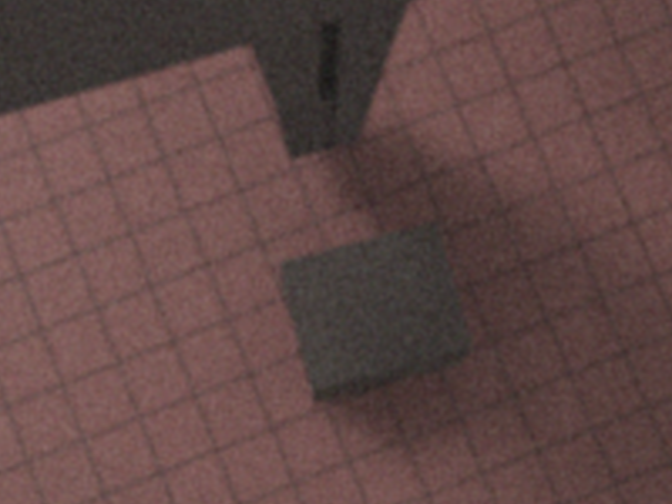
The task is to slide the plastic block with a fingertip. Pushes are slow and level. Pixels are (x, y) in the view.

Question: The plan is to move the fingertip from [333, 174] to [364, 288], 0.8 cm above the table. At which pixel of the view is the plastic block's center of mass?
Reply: [373, 314]

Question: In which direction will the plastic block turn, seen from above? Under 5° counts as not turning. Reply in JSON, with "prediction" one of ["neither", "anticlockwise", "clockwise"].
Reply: {"prediction": "neither"}
